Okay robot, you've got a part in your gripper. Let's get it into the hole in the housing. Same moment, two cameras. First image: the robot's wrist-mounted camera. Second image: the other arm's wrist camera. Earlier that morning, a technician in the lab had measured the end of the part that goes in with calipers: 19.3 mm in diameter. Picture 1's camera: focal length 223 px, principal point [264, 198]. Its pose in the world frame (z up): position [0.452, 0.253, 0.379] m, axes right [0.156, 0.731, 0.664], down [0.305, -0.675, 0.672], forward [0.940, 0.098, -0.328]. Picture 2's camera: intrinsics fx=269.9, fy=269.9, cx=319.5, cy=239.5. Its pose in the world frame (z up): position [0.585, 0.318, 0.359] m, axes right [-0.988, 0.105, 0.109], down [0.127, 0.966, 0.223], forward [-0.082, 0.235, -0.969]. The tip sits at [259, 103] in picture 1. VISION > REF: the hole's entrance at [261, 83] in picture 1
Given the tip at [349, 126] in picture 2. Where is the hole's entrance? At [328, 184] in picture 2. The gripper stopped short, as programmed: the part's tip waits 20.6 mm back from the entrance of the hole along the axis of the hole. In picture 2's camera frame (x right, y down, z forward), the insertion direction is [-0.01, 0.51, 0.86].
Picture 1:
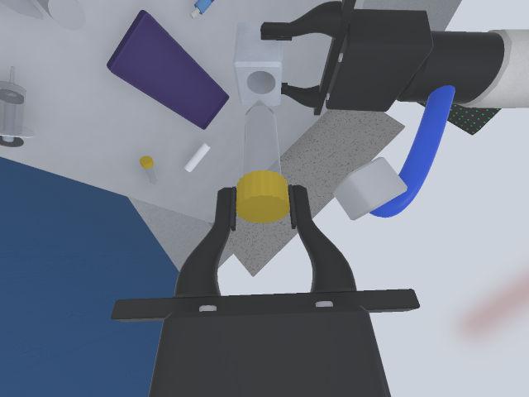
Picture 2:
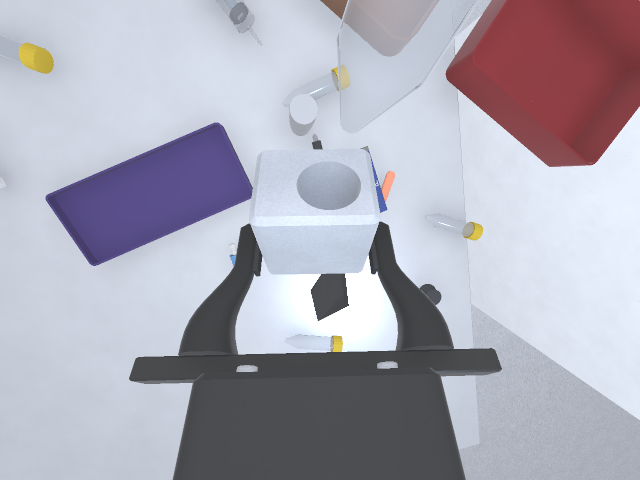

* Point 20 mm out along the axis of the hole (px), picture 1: [260, 107]
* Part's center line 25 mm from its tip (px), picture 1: [260, 128]
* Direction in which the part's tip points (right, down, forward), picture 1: [-0.03, -0.83, 0.56]
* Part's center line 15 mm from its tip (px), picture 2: [377, 67]
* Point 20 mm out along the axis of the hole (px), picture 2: [331, 129]
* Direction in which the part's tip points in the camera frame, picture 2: [-0.29, 0.43, 0.85]
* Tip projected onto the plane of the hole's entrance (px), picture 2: [342, 183]
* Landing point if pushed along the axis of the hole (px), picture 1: [260, 78]
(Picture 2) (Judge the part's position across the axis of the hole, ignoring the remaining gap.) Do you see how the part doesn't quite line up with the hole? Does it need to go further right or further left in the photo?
It needs to go further left.
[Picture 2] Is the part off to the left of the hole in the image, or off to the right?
It's off to the right.
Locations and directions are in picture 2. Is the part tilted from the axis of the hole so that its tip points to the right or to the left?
Left
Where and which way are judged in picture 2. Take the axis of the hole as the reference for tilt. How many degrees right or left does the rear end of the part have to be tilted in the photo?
17° left.
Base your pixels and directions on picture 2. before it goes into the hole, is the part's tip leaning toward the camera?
no
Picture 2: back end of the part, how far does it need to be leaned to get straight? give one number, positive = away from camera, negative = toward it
+2°
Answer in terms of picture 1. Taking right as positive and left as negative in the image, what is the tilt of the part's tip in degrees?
-3°
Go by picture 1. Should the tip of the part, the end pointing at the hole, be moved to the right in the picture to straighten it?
Yes
